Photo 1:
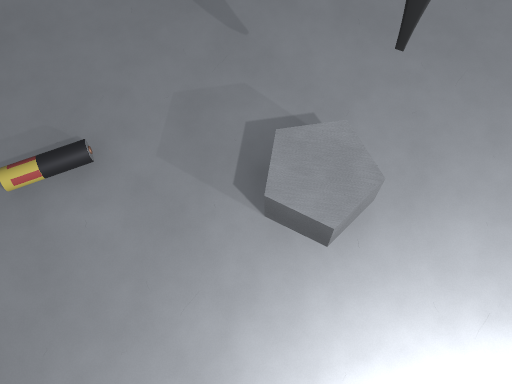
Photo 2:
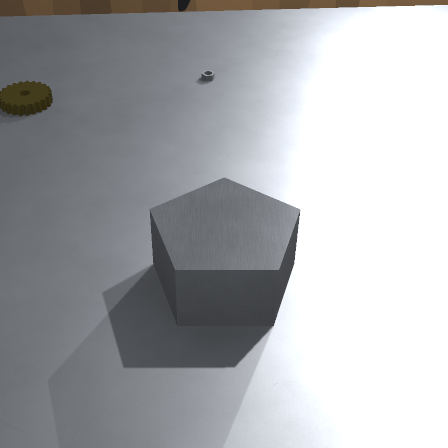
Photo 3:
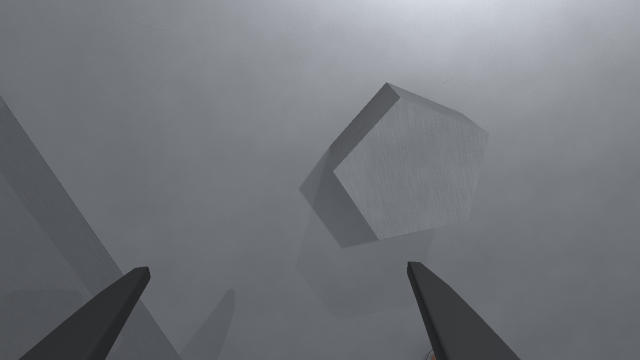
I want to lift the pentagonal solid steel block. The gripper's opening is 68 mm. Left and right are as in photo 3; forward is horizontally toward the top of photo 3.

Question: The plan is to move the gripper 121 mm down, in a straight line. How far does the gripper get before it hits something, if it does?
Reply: About 106 mm

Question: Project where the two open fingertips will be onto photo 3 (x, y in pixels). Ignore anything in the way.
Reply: [232, 133] and [358, 131]

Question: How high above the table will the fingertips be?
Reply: 24 mm

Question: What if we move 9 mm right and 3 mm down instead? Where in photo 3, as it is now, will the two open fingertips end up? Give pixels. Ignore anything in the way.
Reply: [187, 264] and [437, 259]

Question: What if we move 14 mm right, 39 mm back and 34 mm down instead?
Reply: [236, 299] and [414, 295]

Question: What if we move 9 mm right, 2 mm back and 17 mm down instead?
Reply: [200, 243] and [423, 239]

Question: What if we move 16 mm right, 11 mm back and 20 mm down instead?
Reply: [230, 261] and [440, 257]

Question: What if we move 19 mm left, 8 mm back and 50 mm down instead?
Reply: [153, 209] and [329, 206]

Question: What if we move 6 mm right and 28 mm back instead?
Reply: [187, 350] and [418, 345]
